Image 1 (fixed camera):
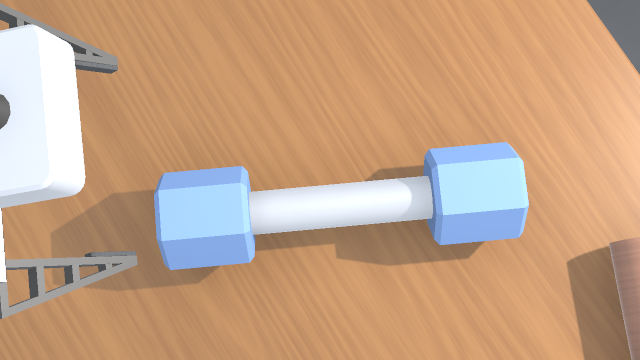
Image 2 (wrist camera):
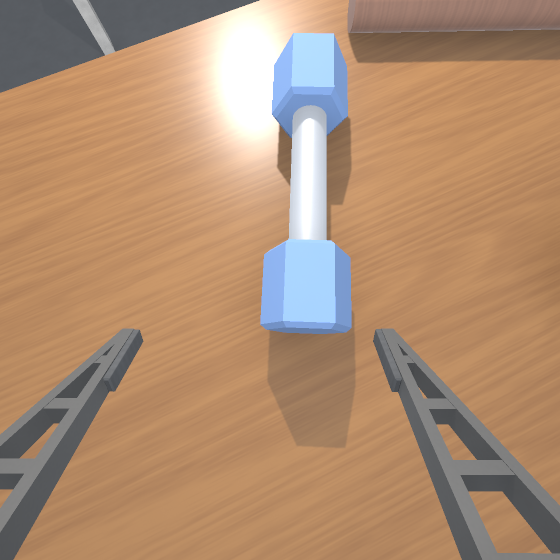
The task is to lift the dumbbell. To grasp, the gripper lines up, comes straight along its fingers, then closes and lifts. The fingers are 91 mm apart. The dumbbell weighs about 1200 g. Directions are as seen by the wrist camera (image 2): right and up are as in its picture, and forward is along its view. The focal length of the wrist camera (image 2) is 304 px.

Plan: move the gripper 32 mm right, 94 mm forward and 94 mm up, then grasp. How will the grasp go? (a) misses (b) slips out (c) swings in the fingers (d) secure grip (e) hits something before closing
d
